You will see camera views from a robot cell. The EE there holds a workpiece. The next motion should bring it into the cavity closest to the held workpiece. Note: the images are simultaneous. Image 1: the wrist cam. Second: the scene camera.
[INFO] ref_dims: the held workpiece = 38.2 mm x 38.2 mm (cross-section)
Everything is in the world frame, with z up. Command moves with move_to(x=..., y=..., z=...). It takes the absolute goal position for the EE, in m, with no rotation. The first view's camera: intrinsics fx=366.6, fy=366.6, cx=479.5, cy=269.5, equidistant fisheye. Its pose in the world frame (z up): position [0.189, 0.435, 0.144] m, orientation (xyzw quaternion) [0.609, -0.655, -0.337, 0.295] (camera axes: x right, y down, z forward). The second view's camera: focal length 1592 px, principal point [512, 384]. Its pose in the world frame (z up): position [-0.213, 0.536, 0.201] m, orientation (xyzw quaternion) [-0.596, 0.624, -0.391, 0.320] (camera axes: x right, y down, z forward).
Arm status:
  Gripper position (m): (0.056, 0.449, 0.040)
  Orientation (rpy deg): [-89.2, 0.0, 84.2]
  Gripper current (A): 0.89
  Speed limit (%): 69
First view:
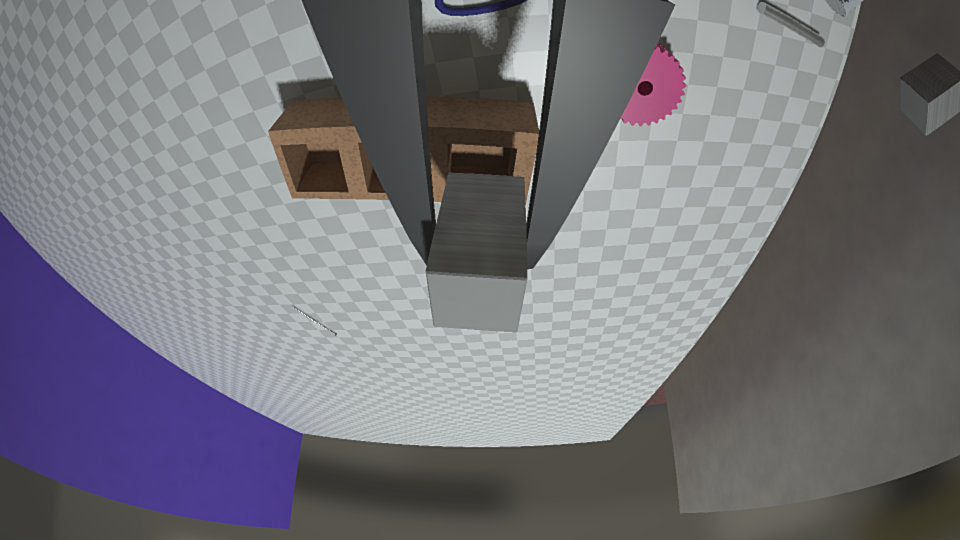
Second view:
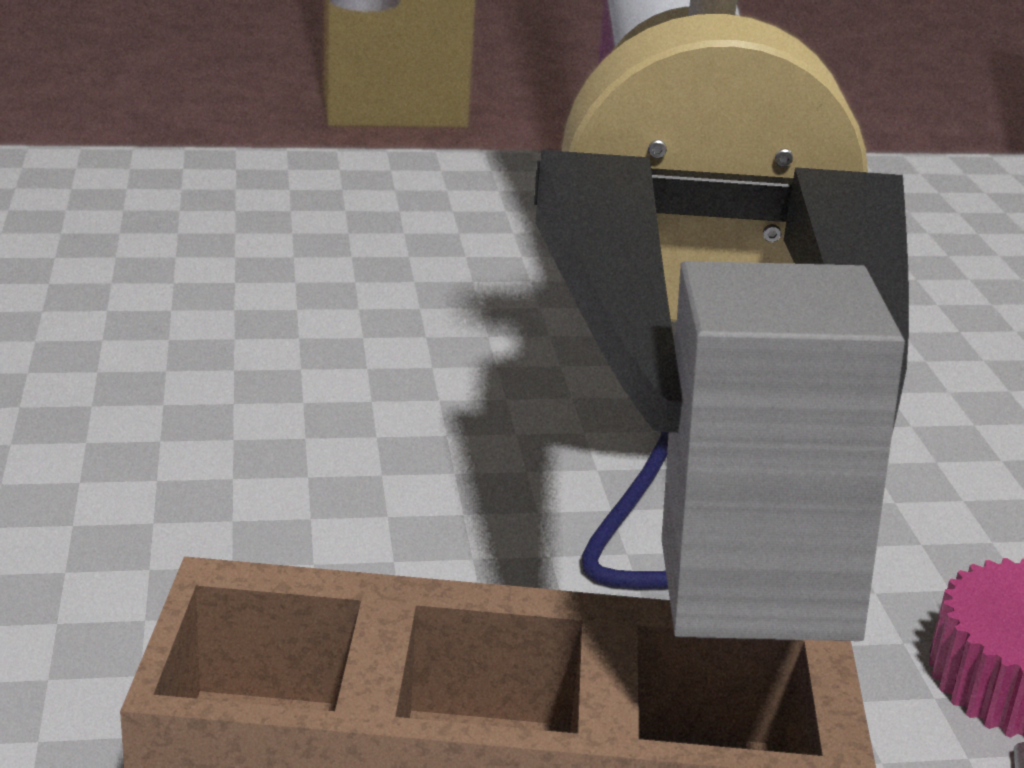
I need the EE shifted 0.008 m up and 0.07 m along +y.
move_to(x=0.056, y=0.519, z=0.048)
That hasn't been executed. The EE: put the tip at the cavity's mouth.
move_to(x=0.056, y=0.452, z=0.013)
